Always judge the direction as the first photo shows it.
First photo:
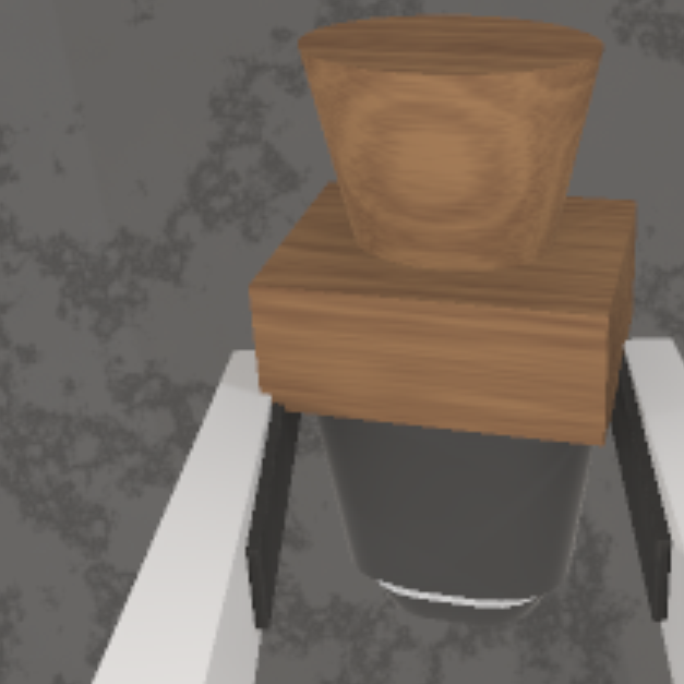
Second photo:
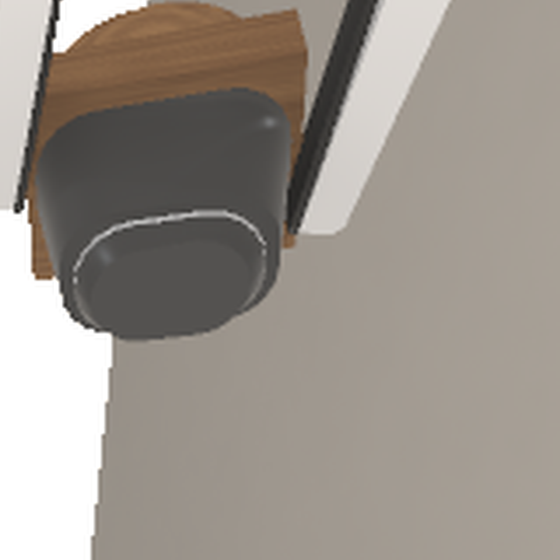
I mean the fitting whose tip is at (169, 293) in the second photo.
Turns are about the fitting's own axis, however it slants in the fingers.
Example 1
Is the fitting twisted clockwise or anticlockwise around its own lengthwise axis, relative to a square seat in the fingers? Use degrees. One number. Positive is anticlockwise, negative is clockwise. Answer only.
-14
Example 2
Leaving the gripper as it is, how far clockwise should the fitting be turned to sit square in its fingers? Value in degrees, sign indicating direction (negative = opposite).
-14
